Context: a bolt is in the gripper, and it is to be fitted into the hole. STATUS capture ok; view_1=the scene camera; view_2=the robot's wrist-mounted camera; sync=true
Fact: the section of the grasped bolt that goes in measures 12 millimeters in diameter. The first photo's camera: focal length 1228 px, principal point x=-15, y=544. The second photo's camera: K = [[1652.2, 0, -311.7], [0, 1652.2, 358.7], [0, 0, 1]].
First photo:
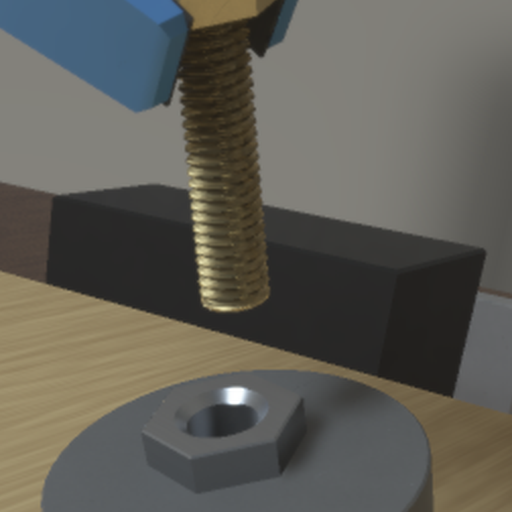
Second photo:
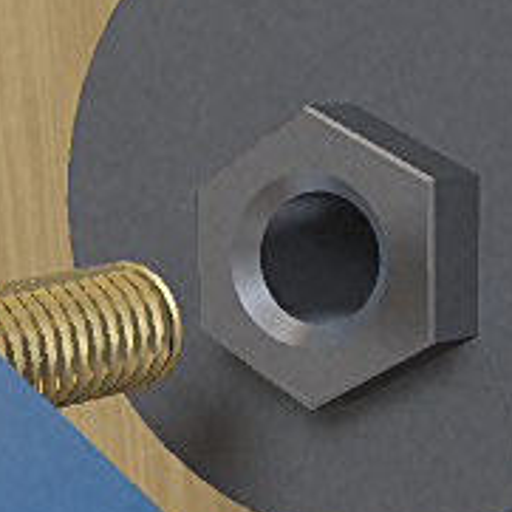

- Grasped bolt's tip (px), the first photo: x=235, y=298
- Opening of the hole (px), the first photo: x=220, y=412
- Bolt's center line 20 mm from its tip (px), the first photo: x=224, y=186
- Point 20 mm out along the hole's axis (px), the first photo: x=205, y=313
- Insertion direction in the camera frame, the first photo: [0.24, 0.79, 0.56]
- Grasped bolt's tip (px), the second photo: x=133, y=324
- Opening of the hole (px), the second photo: x=305, y=260
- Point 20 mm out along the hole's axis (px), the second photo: x=172, y=276
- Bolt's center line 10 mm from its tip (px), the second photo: x=57, y=340
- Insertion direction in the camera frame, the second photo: [0.81, -0.11, 0.58]
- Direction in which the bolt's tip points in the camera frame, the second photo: [0.82, -0.15, 0.55]
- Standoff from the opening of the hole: 21 mm
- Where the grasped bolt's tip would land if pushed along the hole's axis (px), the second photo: x=270, y=304
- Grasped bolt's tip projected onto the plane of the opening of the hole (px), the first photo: x=250, y=400

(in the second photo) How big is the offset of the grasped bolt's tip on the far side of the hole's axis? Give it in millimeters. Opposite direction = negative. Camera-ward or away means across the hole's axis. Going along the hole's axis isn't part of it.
5

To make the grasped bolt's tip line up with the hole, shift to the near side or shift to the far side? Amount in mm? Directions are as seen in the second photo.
5 mm to the near side

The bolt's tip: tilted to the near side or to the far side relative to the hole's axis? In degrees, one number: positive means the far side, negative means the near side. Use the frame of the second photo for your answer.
-1.9

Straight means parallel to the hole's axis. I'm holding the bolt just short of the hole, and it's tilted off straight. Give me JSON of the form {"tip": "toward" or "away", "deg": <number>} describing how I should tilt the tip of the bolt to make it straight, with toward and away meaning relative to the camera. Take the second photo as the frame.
{"tip": "away", "deg": 1.9}
